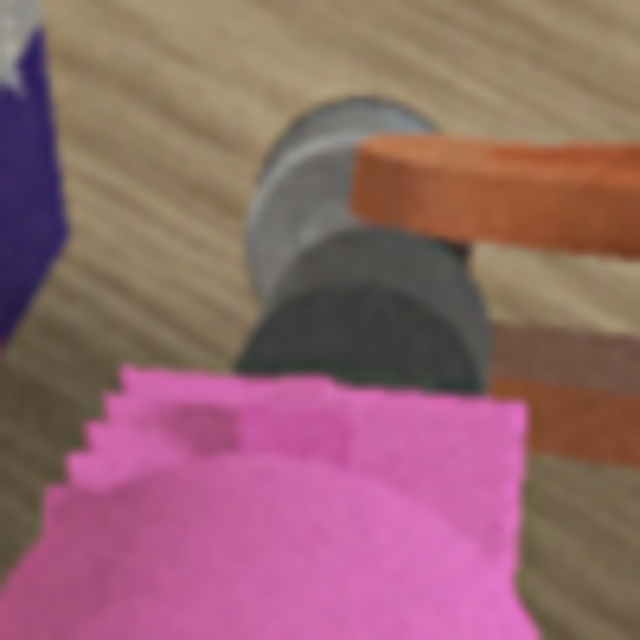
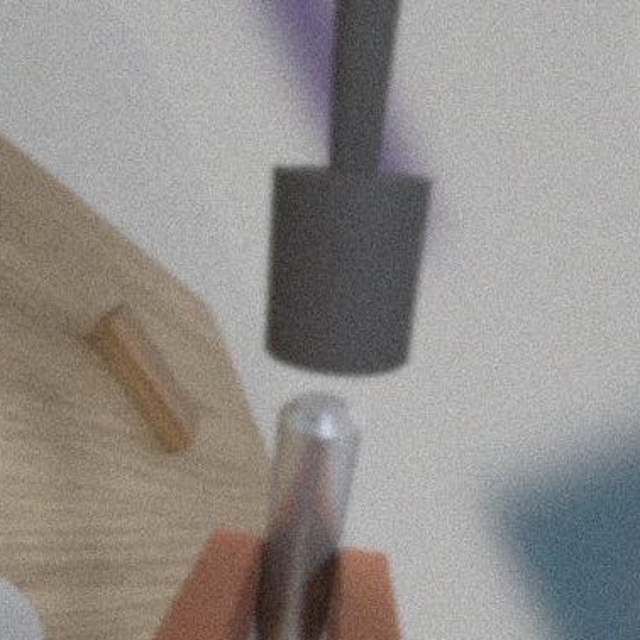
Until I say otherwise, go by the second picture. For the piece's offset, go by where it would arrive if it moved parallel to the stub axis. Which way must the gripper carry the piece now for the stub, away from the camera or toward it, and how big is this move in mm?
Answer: Away from the camera, 1.4 mm.

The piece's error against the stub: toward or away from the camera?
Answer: Toward

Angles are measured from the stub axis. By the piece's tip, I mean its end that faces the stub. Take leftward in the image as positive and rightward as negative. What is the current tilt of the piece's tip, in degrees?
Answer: -3.6°

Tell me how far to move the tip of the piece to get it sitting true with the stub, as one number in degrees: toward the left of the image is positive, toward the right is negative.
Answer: 3.6°

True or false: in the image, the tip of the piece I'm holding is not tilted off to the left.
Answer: True

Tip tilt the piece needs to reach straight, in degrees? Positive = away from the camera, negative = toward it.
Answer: +3.3°
